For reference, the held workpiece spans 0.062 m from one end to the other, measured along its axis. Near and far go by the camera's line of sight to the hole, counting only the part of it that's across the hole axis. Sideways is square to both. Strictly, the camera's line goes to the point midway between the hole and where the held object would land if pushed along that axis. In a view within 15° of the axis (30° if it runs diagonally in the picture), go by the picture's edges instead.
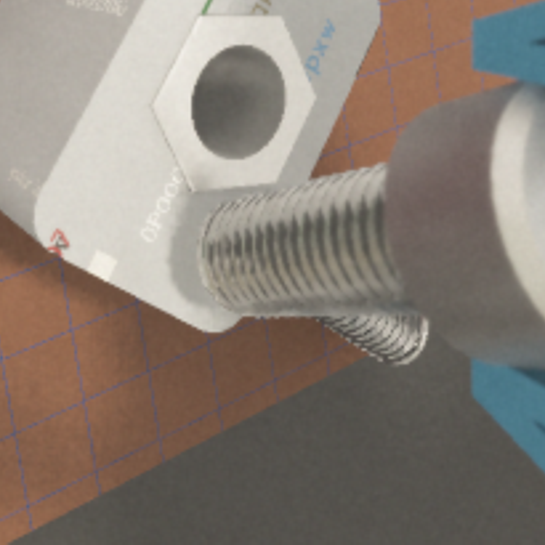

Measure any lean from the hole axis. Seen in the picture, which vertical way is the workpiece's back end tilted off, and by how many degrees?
Up, 19°
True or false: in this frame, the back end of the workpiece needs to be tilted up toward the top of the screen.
False
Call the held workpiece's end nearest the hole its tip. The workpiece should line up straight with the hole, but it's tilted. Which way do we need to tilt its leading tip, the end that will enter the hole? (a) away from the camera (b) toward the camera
b
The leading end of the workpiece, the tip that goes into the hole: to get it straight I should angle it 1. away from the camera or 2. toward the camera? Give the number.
2
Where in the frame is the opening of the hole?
(239, 102)
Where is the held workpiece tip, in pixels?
(243, 255)
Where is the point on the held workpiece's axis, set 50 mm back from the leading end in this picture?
(515, 223)
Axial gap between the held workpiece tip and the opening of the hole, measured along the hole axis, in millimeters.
9 mm
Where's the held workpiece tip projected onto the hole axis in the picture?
(276, 114)
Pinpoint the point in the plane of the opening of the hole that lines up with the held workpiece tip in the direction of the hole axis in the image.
(207, 235)
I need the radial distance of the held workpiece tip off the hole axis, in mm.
20 mm
